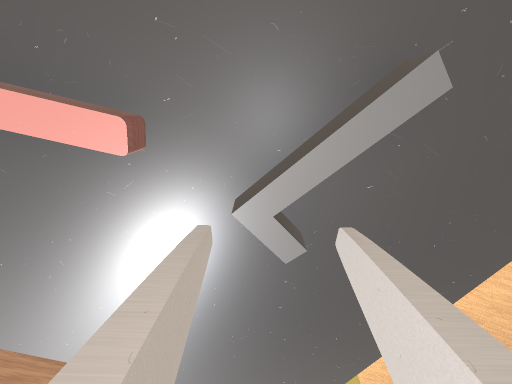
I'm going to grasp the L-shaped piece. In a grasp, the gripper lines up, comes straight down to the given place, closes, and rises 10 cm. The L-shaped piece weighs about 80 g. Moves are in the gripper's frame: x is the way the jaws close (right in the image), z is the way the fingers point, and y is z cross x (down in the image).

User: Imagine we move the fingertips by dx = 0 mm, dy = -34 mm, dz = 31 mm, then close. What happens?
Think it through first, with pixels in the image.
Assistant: Open fingertips: (217, 165) and (328, 166)
Their height above the table: 12 mm
Way in: a finger hits the L-shaped piece at (345, 163).
Answer: A finger hits the L-shaped piece on the way in.
